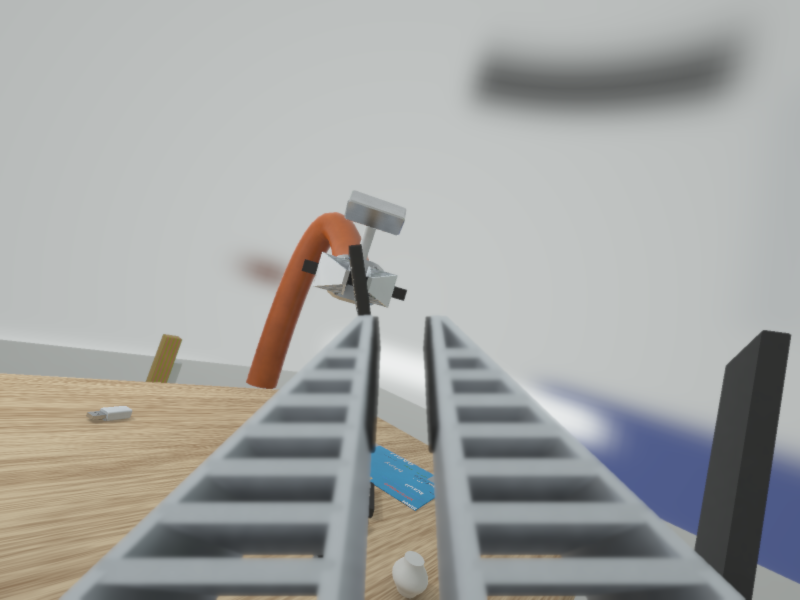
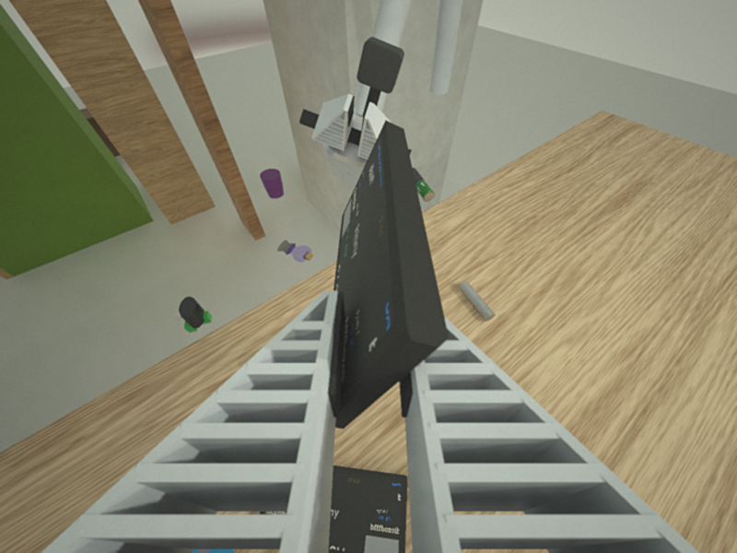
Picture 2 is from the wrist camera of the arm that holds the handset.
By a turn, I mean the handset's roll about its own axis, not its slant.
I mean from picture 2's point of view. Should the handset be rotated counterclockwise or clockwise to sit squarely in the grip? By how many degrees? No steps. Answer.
counterclockwise, 24 deg
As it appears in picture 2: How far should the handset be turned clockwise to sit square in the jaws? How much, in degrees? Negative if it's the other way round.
-24
